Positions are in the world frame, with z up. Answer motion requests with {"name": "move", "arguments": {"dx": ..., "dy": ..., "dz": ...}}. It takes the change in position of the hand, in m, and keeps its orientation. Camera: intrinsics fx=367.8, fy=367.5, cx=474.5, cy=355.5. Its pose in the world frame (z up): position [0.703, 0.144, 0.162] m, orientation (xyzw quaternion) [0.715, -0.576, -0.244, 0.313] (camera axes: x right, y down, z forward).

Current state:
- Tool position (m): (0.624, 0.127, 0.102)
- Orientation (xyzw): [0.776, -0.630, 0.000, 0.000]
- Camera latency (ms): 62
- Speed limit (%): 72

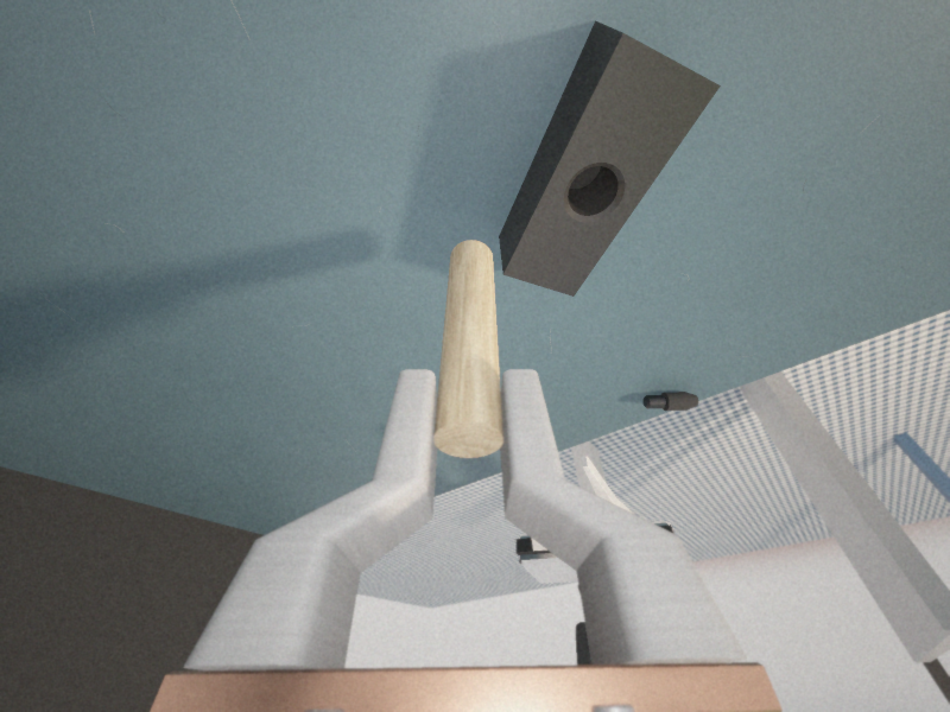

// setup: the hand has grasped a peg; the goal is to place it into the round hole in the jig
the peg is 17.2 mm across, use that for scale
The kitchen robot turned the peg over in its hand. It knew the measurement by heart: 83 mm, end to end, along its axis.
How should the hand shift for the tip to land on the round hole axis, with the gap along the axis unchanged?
{"name": "move", "arguments": {"dx": 0.035, "dy": -0.037, "dz": 0.000}}

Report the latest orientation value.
[0.776, -0.630, 0.000, 0.000]
